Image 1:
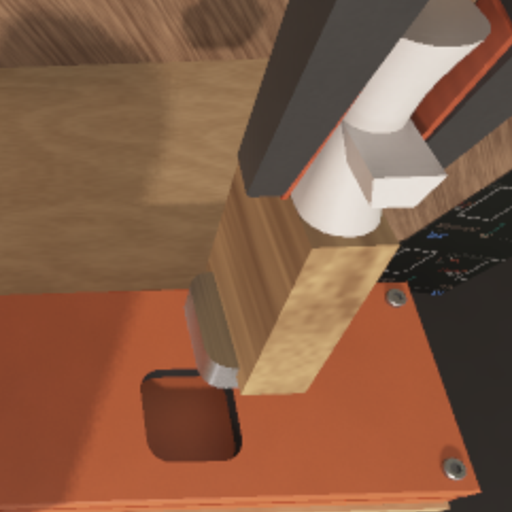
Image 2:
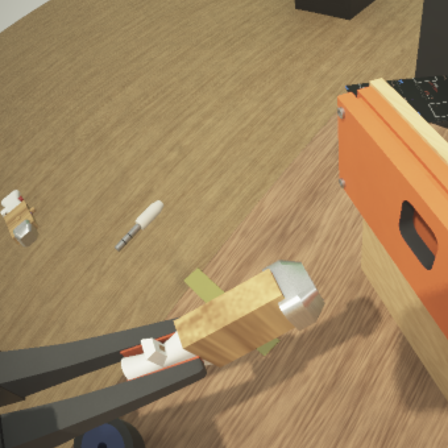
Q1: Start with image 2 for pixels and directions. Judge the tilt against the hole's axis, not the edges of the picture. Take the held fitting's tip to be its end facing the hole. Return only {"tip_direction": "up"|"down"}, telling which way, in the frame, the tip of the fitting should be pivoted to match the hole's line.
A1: {"tip_direction": "down"}
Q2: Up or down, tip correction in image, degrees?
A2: Down 6°
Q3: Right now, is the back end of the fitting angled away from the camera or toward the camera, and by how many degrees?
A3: Away from the camera, 10 degrees
